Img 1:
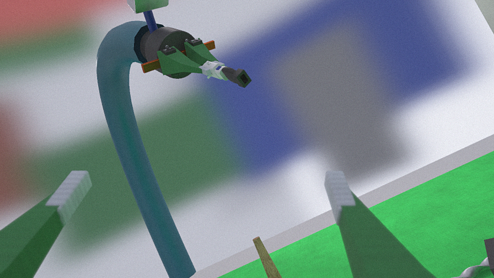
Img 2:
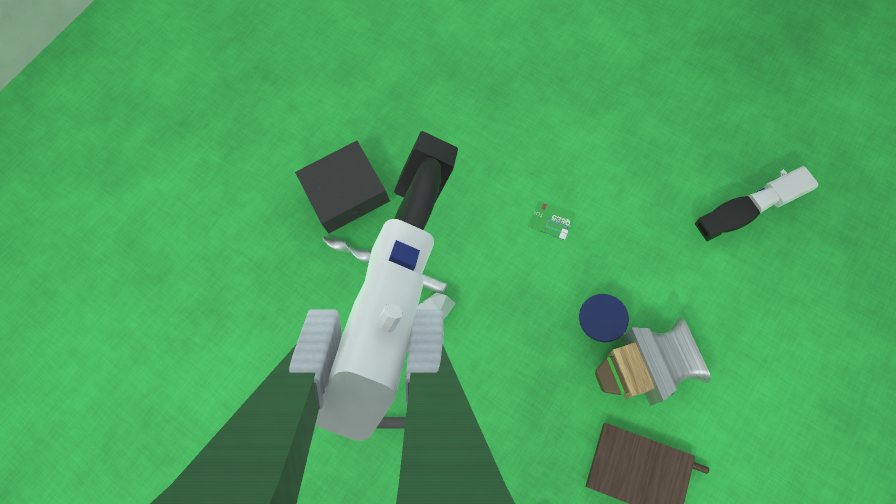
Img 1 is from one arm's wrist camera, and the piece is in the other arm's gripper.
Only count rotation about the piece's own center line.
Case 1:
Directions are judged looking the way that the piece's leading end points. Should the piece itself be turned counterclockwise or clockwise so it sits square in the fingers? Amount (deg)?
Counterclockwise, 25 degrees
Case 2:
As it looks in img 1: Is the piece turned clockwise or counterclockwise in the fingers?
Counterclockwise
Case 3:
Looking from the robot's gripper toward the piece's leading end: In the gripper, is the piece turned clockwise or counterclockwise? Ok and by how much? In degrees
Clockwise, 25 degrees
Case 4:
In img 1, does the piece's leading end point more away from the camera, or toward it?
Toward
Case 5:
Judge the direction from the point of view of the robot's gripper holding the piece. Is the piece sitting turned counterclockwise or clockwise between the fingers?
Clockwise
